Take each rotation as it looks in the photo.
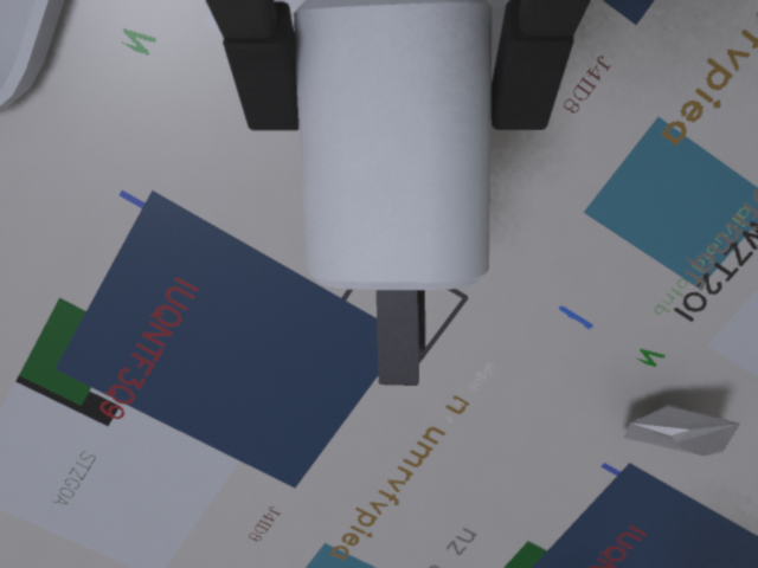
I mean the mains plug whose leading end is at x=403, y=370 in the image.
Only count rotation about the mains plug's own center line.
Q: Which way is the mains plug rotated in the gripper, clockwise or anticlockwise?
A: clockwise

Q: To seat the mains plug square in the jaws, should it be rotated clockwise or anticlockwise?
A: anticlockwise
